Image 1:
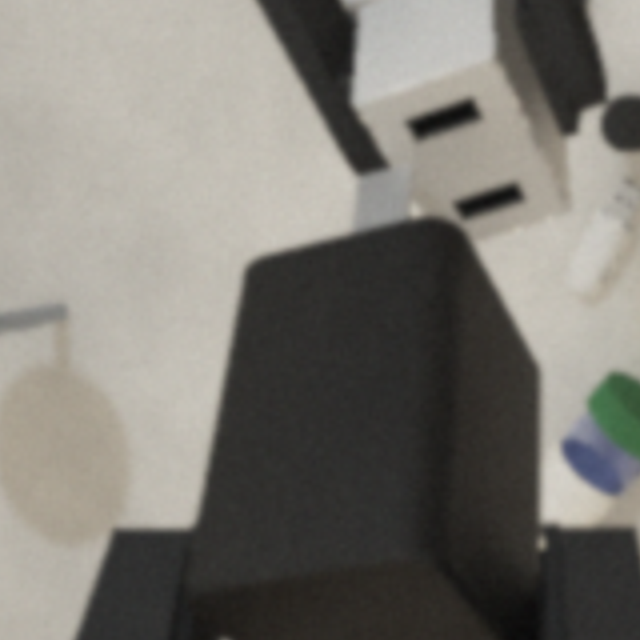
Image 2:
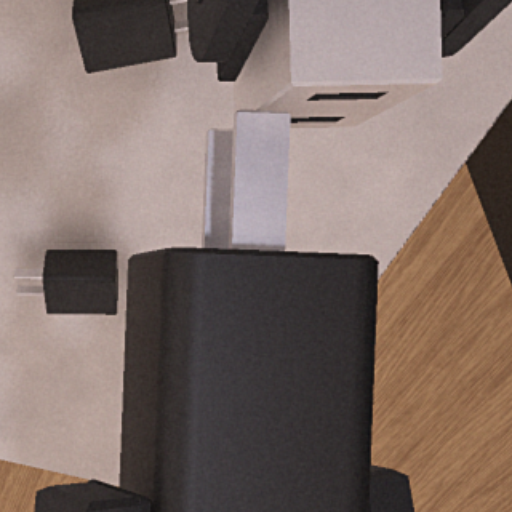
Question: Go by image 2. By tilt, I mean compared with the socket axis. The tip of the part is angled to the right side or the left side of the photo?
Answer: It is angled to the right side.
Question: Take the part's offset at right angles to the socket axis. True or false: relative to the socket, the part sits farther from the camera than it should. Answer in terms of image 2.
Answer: True
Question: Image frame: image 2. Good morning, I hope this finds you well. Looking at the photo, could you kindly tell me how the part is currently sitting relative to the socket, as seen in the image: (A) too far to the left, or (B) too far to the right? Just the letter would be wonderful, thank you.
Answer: A
